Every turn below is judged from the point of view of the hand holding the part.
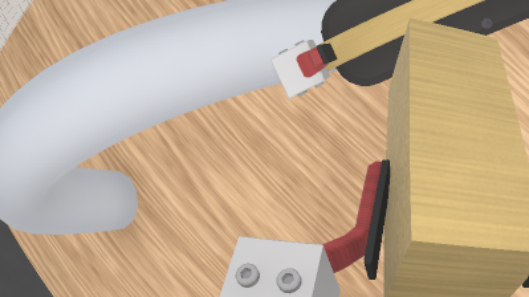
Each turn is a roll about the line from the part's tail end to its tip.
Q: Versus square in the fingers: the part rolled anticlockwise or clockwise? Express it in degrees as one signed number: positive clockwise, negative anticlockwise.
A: 16

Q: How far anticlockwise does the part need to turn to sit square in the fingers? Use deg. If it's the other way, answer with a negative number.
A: 16
